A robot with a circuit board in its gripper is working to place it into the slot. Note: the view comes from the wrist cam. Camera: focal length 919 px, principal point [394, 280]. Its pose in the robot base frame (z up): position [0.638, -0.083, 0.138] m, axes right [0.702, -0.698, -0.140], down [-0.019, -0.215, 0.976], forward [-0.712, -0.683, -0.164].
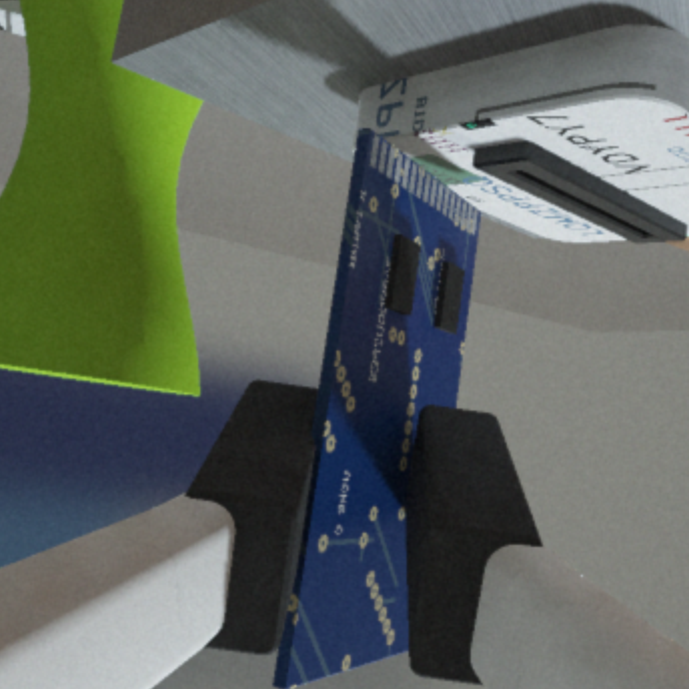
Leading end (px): [427, 174]
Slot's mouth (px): [587, 207]
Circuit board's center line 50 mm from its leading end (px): [371, 575]
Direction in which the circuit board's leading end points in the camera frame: [0.14, -0.98, 0.16]
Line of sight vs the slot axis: 75°
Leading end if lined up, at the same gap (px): [586, 221]
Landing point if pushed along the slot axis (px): [429, 158]

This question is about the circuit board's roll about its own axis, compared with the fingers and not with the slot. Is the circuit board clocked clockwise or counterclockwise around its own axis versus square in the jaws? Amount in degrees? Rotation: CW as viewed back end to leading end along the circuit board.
Counterclockwise, 30°

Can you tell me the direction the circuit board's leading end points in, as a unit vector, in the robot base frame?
[0.00, 0.00, -1.00]

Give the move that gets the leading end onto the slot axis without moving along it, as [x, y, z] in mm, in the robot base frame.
[7.3, -25.5, 0.0]

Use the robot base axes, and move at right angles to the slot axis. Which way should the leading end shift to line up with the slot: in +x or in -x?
+x

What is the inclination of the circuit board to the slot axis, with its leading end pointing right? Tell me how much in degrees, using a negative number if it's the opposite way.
0

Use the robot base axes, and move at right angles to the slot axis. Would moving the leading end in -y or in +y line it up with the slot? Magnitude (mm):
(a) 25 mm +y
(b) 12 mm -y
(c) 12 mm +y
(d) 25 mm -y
d

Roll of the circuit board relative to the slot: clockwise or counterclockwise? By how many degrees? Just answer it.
Clockwise, 18°

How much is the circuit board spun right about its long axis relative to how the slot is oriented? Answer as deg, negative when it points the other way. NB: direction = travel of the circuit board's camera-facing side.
18

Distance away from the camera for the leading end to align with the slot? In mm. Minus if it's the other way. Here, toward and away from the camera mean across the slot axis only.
15

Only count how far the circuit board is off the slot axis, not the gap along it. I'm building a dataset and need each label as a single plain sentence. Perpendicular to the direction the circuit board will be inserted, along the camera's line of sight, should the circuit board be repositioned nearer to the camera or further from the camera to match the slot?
It should be repositioned further from the camera.
